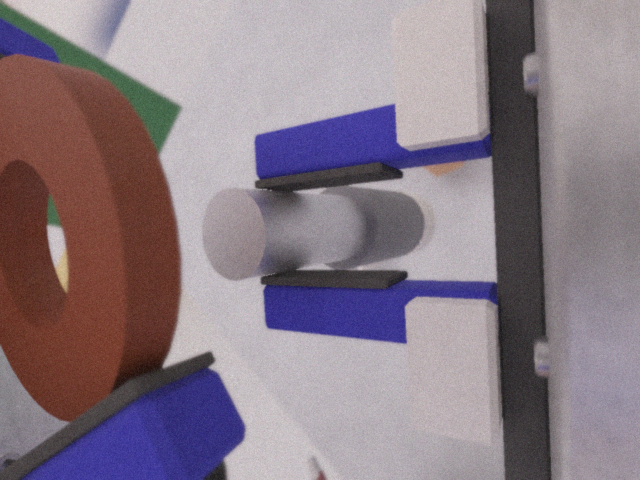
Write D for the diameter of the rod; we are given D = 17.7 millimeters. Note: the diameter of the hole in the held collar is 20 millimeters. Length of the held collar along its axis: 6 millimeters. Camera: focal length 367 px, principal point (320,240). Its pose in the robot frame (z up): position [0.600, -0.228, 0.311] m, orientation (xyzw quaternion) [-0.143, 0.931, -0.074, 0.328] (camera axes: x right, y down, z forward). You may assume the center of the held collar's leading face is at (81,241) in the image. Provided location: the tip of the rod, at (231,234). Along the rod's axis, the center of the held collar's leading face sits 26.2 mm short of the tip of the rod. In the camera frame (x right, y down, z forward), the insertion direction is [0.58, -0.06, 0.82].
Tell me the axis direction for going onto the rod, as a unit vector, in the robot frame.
[0.10, -0.27, -0.96]
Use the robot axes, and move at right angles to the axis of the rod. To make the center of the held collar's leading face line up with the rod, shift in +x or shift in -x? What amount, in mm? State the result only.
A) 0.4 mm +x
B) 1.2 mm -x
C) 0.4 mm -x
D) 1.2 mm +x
D
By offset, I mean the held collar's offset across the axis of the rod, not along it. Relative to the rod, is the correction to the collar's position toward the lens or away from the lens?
Away from the lens
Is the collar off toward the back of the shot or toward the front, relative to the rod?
Toward the front
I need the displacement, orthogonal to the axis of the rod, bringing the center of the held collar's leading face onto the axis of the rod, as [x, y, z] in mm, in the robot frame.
[1.2, 0.7, -0.1]
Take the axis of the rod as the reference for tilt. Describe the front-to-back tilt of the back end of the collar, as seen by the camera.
Leaning toward the camera
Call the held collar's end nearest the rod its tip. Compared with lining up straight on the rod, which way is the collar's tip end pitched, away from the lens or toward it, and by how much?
Away from the lens, 1.5°
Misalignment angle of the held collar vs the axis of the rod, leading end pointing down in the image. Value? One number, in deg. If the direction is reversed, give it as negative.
-3.7
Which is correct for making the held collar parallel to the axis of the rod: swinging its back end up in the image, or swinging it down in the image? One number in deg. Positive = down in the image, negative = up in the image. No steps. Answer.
-3.7
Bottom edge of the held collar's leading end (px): (104,394)
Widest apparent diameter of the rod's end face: 93 px
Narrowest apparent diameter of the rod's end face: 63 px
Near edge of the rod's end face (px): (265,232)
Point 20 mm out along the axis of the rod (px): (125,241)
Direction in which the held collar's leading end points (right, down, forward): [0.55, -0.12, 0.83]
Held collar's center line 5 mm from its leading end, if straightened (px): (34,243)
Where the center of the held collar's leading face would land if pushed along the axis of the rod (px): (236,232)
